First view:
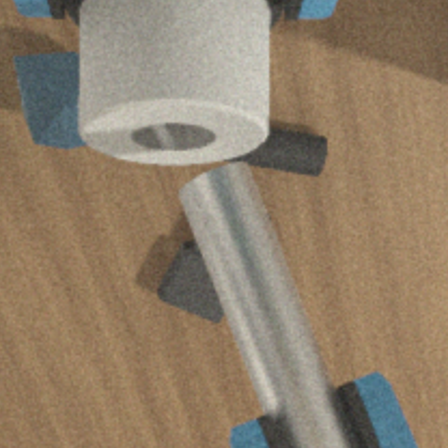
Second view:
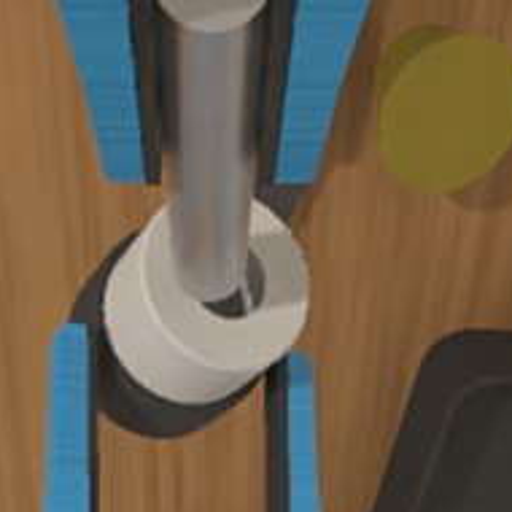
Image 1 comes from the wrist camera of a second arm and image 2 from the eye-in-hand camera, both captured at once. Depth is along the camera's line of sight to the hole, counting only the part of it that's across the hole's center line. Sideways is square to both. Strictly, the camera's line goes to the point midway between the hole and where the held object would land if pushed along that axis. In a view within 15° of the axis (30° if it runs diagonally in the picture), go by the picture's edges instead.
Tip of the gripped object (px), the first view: (213, 179)
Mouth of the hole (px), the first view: (173, 137)
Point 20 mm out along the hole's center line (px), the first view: (171, 327)
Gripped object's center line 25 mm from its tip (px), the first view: (300, 402)
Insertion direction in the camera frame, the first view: [0.01, -1.00, -0.01]
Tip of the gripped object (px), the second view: (208, 263)
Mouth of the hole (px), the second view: (228, 278)
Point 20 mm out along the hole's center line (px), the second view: (313, 196)
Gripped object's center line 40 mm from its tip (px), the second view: (211, 32)
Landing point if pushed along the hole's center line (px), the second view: (191, 281)
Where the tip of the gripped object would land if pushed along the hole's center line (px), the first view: (213, 135)
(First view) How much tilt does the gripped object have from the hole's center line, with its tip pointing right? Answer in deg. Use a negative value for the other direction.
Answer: -22
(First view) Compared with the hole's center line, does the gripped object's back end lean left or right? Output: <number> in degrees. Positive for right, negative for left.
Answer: 22
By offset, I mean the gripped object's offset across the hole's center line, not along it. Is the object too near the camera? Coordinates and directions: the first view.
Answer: Yes
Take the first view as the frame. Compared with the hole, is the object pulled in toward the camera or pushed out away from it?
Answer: Pulled in
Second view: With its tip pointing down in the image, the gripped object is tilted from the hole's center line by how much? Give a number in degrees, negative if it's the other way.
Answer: 15
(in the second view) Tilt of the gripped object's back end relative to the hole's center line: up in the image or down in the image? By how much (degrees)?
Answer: Up, 15°
